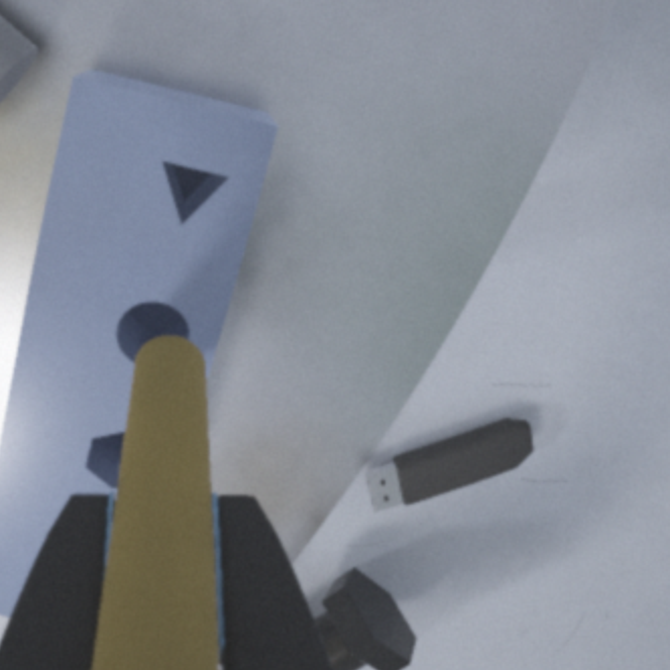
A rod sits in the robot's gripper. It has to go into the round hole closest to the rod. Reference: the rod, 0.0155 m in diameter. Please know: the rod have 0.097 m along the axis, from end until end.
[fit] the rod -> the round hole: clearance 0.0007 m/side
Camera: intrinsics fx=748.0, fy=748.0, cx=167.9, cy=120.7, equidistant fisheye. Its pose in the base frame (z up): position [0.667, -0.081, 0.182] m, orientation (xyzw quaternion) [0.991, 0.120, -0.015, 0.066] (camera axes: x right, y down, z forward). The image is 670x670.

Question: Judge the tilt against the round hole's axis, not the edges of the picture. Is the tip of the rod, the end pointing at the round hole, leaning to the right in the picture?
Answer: No
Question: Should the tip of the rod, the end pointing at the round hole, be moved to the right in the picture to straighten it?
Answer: Yes
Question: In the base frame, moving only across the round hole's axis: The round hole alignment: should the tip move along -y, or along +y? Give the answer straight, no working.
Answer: +y
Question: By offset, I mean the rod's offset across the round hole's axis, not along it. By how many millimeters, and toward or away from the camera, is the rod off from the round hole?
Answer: 3.0 mm away from the camera.
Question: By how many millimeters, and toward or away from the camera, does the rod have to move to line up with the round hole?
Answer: 3.0 mm toward the camera.
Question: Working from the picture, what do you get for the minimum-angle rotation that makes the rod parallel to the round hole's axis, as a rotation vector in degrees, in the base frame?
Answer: [-2, -2, 0]
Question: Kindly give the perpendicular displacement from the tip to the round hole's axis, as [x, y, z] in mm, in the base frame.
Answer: [-4.9, 2.5, 0.0]
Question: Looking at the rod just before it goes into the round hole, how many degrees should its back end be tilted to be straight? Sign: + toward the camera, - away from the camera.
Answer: +2°
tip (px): [170, 367]
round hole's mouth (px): [153, 335]
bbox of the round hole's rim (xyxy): [116, 301, 189, 368]
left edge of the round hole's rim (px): [116, 330]
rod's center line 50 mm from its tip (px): [163, 513]
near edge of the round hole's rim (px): [157, 301]
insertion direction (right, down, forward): [0.04, -0.13, 0.99]
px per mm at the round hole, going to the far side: 4.0
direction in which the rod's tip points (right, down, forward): [0.02, -0.17, 0.99]
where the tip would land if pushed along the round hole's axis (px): [171, 350]
